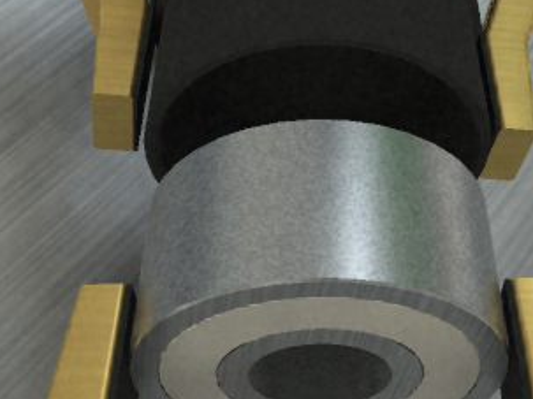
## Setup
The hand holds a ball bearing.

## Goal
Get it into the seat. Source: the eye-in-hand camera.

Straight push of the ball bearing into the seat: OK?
Yes. It's lined up and straight, so push it straight in.
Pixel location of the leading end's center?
(318, 224)
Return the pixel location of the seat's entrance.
(318, 156)
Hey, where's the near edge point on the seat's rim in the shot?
(317, 48)
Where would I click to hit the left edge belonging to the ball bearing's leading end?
(151, 227)
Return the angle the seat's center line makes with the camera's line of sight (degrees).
53
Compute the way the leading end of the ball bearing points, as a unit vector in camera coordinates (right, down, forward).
[-0.02, -0.70, 0.72]
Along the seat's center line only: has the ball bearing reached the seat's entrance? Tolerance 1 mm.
no
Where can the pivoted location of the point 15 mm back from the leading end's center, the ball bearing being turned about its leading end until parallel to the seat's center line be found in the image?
(319, 329)
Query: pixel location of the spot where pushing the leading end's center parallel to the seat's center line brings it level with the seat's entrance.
(318, 156)
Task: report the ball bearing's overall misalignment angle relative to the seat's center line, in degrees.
0
